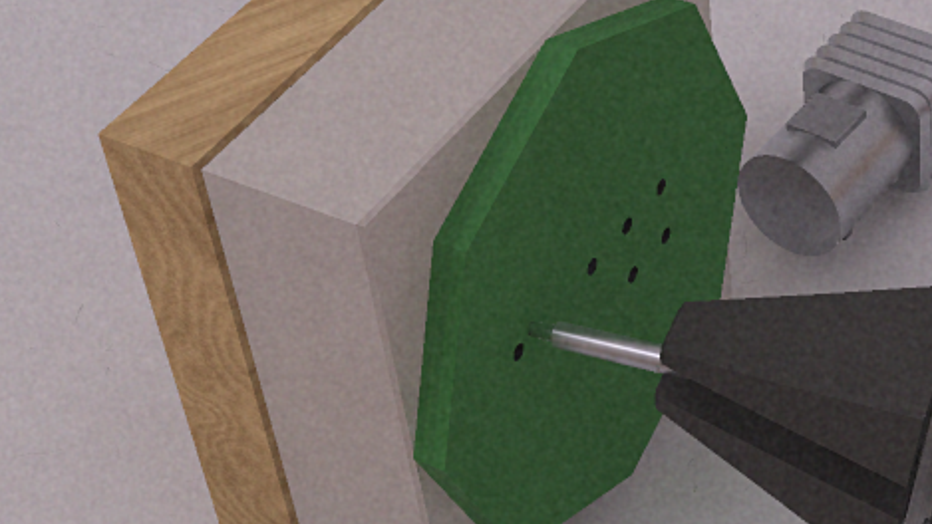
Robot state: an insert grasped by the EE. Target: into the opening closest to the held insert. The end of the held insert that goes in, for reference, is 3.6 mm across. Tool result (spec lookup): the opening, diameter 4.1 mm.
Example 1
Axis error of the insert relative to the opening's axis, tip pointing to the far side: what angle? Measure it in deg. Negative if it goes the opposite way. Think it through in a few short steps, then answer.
If it were straight, the insert would be seen about 63° from end-on
It's seen about 65° from end-on
Its rear end leans 65 - 63 = 2° to the far side, so its tip points to the near side
Final answer: -2

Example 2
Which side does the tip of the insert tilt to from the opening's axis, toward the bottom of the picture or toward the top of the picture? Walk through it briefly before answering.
Tip at [530, 328]
20 mm back along its center line: [615, 348]
If it were straight, that would be at [611, 357]
The difference has a component of 10.5 px toward the top of the picture
At about 4.83 px/mm, that's 10.5 / 4.83 = 2.2 mm
Its rear end leans asin(2.2 / 20) = 6° that way, so its tip points toward the bottom of the picture
Final answer: Down

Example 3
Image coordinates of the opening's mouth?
[518, 351]

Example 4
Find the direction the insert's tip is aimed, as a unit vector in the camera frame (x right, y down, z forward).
[-0.91, -0.20, 0.36]

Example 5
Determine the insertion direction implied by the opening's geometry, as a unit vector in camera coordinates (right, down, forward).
[-0.87, -0.30, 0.40]

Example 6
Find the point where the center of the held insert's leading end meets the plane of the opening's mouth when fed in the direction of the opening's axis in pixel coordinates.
[528, 327]

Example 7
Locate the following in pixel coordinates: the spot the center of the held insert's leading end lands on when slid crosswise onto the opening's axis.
[520, 352]
